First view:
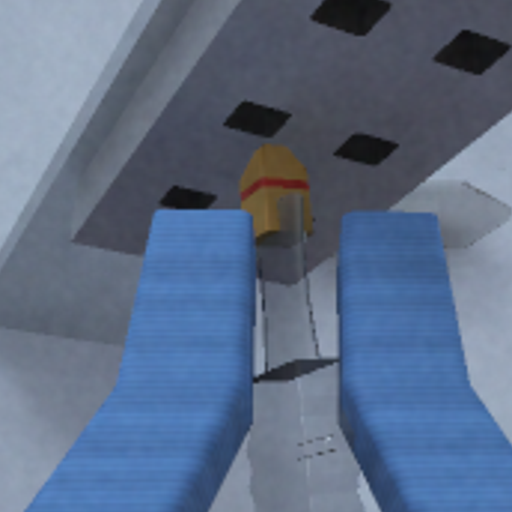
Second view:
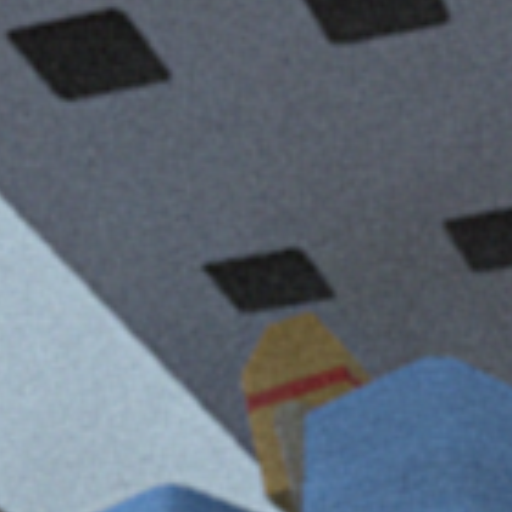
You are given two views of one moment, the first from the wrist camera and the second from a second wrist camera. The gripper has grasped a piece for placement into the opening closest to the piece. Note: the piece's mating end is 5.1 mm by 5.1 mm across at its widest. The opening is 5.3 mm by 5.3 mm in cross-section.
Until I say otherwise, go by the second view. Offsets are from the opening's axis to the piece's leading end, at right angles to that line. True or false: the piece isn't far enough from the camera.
True
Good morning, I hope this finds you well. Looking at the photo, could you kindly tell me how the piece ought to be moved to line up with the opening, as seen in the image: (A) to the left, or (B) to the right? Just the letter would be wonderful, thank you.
A
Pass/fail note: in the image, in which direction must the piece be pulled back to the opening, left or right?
Left
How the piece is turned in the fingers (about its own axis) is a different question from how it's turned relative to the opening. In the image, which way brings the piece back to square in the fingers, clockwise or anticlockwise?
anticlockwise
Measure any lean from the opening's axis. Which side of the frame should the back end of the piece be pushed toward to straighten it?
Left
